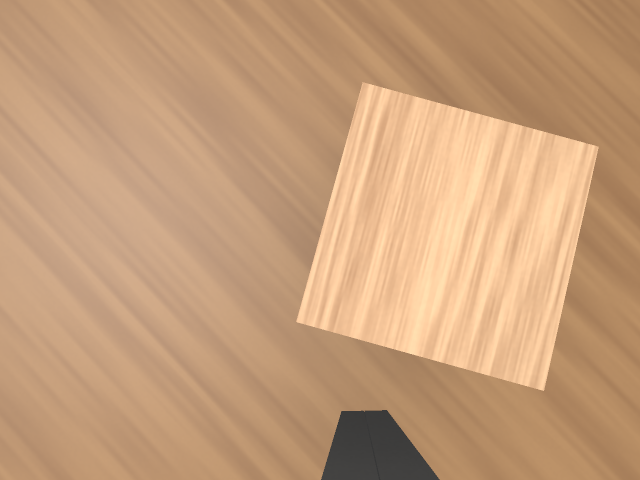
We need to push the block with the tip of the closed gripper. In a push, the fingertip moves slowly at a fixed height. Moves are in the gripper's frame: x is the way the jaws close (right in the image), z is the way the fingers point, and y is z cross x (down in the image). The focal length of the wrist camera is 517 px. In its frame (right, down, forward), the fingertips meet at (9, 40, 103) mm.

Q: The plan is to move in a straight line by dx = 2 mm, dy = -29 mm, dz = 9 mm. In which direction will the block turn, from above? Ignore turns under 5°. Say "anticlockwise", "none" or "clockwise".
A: clockwise
